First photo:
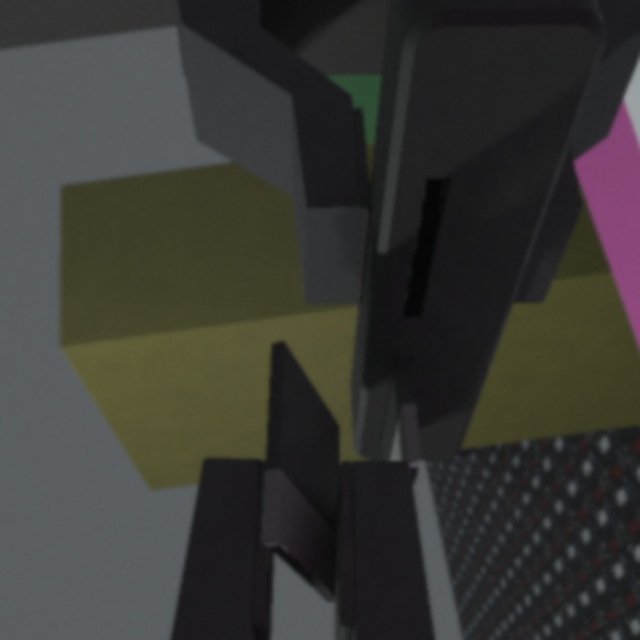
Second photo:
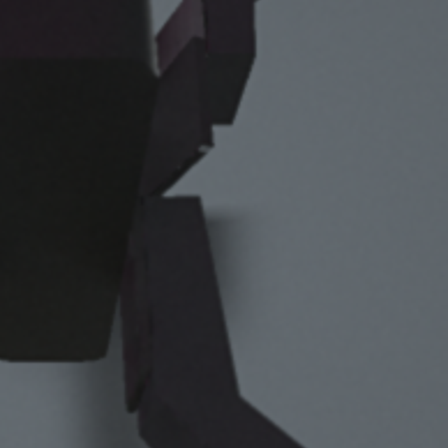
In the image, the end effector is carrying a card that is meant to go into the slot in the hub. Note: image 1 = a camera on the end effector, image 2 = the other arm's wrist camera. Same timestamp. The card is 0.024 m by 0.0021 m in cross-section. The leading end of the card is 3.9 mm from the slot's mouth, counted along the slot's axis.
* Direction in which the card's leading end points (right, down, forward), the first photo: [0.02, -0.88, 0.48]
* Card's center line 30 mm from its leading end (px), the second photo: (161, 44)
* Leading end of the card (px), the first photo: (308, 386)
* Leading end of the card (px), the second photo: (168, 184)
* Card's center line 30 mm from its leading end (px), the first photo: (304, 561)
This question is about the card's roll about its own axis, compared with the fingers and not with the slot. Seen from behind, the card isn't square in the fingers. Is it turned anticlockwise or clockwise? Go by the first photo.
anticlockwise
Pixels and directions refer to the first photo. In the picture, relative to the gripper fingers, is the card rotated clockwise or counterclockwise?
It's rotated counterclockwise.
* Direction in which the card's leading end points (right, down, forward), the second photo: [-0.03, 0.88, -0.48]
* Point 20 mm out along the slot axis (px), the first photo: (439, 375)
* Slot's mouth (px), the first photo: (423, 256)
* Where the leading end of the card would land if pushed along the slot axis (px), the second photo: (170, 205)
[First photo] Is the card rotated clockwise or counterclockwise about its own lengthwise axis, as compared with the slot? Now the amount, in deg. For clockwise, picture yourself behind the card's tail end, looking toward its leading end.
Counterclockwise, 22°
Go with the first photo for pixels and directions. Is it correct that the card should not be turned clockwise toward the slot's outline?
No
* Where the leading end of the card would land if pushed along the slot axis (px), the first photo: (307, 367)
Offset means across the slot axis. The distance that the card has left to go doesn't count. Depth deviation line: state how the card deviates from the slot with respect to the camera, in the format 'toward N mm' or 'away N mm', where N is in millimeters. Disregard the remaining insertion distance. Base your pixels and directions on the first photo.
away 21.5 mm
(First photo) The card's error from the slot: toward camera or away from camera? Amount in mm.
Away from camera, 21.5 mm.
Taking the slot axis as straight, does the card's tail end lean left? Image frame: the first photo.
Yes
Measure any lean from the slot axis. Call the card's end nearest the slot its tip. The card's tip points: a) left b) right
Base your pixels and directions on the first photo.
b
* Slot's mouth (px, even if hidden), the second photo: (80, 118)
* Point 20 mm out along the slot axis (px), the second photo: (76, 7)
